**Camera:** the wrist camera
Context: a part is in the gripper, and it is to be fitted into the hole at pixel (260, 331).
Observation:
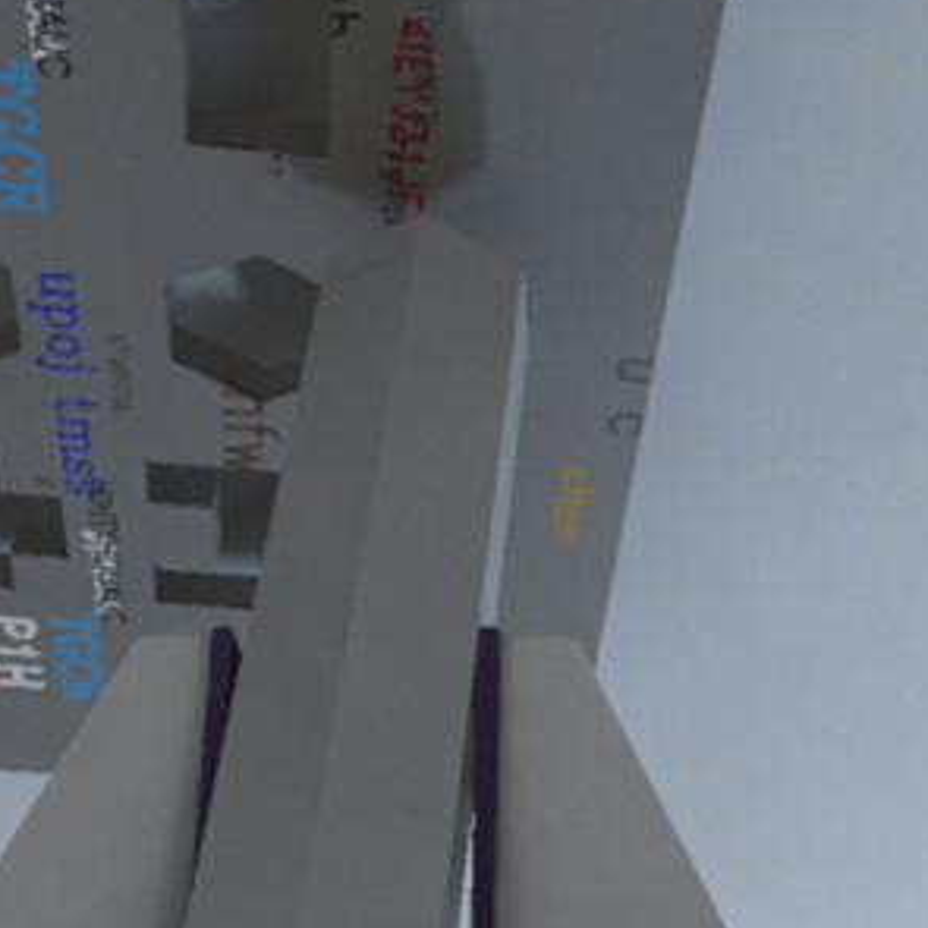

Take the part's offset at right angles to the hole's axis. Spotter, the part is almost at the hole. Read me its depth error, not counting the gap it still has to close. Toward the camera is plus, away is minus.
+10.3 mm

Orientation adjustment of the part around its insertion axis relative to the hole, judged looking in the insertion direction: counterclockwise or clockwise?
clockwise

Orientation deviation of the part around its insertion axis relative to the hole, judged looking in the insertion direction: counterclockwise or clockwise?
counterclockwise

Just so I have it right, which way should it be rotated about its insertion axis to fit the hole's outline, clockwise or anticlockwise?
Clockwise

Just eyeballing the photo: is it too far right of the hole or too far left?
It's too far right.

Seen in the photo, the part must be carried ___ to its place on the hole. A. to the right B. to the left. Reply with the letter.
B

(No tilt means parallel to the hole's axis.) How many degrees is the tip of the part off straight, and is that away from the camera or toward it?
5°, away from the camera

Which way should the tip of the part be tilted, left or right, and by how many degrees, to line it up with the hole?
Left, 4 degrees

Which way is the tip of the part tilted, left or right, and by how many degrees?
Right, 4 degrees
